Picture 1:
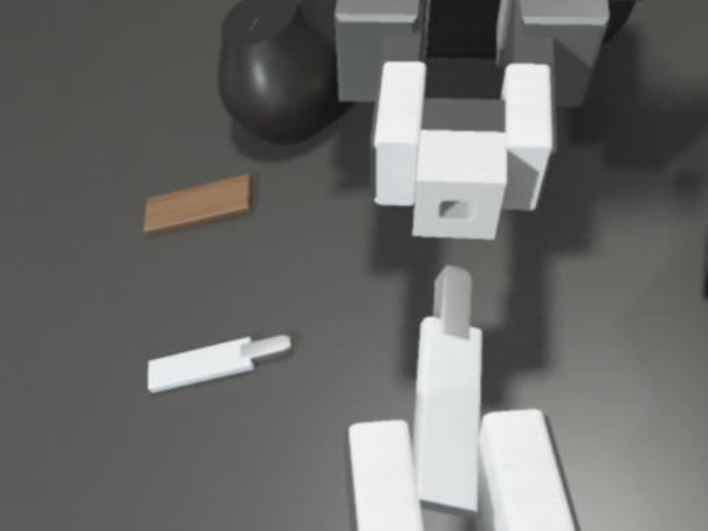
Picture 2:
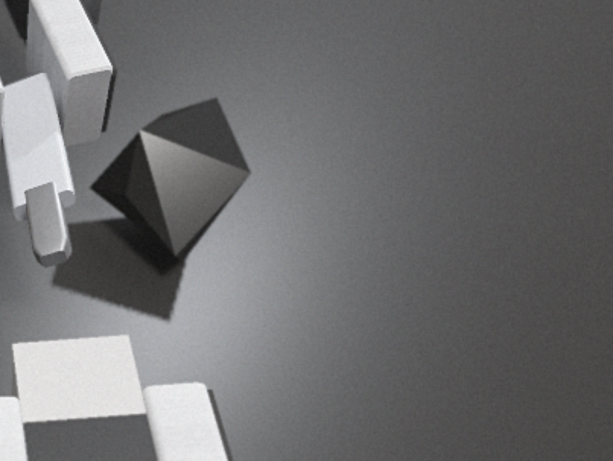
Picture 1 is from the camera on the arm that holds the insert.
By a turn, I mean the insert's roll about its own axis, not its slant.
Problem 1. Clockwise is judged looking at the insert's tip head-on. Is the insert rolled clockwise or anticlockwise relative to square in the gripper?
Anticlockwise
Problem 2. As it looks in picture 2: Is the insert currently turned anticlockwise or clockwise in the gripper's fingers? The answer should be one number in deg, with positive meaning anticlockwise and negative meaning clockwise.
17
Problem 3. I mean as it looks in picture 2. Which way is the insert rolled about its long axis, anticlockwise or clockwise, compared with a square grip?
Anticlockwise
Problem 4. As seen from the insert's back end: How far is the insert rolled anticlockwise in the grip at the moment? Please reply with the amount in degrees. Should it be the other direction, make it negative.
-17
